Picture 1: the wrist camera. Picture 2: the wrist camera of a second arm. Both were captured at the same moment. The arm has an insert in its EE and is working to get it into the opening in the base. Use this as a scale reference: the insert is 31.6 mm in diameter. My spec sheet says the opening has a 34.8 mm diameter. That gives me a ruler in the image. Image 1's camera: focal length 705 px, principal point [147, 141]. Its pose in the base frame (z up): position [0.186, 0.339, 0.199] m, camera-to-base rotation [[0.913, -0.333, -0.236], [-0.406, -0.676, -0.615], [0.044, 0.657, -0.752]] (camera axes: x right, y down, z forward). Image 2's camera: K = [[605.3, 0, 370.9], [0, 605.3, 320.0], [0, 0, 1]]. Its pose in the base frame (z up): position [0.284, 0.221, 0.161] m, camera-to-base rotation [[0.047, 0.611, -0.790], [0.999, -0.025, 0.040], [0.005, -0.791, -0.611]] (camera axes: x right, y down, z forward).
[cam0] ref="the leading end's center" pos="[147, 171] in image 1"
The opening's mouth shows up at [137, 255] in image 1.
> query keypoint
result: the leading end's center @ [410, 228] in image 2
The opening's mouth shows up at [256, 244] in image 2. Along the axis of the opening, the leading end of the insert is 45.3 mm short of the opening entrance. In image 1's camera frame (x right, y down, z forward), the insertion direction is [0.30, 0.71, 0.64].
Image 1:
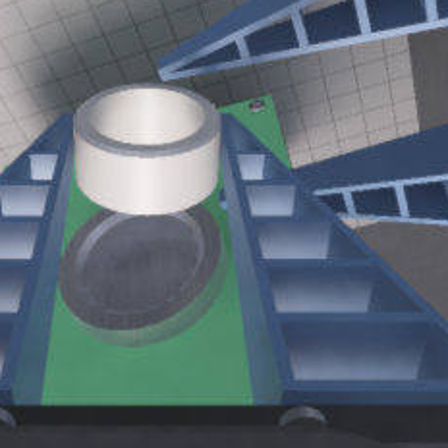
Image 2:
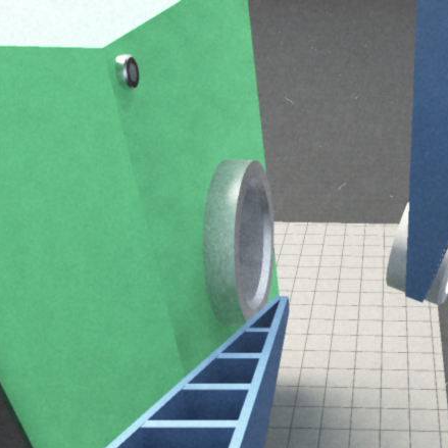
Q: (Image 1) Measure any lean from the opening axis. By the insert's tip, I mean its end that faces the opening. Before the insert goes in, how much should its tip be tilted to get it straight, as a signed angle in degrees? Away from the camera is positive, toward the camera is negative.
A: +5°

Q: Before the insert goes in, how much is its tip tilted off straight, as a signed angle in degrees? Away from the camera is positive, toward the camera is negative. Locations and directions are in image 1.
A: -5°

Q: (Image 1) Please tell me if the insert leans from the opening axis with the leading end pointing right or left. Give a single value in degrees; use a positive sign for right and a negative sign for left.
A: -20

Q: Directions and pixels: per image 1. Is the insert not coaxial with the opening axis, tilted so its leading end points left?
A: Yes

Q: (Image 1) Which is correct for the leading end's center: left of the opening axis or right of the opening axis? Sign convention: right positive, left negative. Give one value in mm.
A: +11

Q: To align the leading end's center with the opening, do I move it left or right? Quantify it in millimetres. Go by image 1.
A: Left, 11 mm

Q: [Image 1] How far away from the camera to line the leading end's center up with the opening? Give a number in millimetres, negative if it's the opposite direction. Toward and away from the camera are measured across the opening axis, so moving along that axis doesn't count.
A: +20

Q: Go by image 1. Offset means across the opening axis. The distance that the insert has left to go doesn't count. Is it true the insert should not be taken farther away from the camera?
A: No
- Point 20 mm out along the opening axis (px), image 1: [114, 209]
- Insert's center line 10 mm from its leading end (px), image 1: [147, 133]
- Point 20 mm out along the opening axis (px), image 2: [323, 246]
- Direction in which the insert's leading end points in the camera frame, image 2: [-0.91, -0.36, 0.18]
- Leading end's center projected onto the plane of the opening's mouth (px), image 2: [236, 222]
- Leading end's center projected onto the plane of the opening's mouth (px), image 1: [198, 289]

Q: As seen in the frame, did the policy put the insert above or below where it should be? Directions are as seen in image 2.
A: Above
